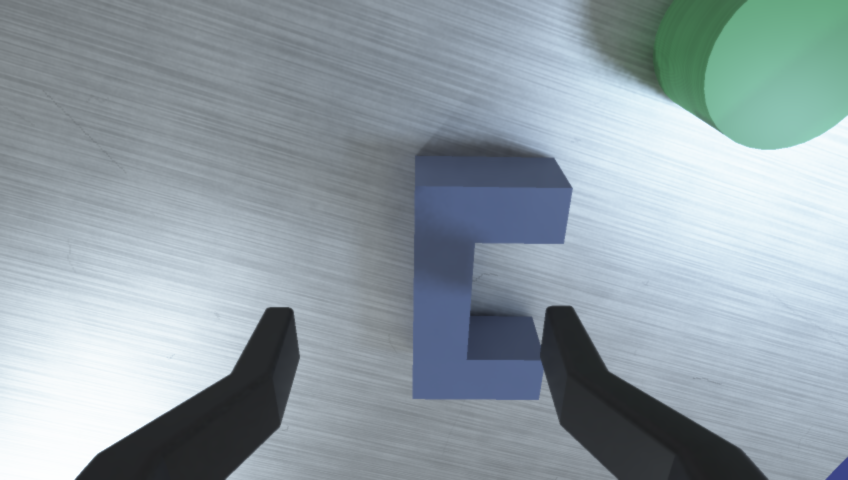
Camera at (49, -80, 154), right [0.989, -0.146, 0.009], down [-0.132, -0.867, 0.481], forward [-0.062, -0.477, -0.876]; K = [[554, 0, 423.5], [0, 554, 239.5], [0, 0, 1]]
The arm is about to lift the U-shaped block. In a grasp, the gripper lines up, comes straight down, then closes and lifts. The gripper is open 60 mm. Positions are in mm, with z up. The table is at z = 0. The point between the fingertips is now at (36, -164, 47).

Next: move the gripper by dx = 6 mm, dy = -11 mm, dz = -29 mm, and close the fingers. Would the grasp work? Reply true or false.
true

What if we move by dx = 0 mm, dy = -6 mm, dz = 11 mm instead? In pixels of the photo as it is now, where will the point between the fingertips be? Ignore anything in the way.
(423, 383)

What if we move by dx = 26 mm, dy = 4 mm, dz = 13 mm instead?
(537, 344)

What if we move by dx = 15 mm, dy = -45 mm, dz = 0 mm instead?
(495, 452)
